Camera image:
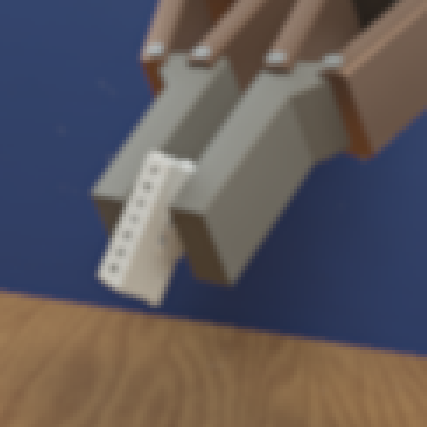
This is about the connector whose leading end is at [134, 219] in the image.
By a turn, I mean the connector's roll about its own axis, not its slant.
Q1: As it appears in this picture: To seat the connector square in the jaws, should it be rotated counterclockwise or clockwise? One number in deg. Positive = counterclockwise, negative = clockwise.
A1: 17
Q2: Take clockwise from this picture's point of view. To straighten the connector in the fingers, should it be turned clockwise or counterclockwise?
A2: Counterclockwise
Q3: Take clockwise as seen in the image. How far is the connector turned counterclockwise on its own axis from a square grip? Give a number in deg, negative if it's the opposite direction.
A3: -17
